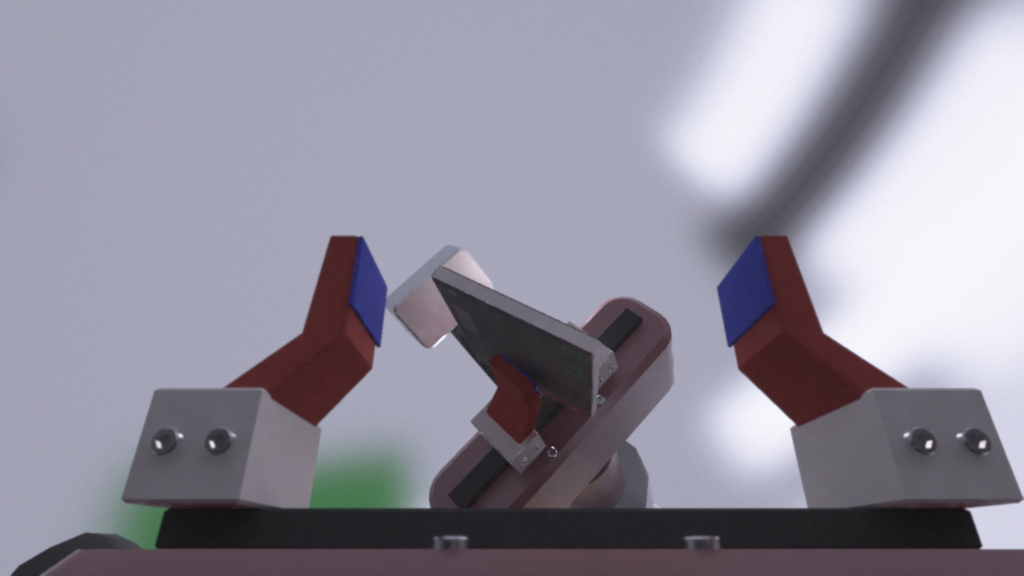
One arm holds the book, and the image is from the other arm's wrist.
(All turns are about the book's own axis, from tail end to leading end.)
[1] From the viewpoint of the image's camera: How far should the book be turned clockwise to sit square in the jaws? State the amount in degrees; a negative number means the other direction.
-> +15.0
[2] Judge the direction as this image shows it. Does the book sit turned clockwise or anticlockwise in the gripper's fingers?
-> anticlockwise
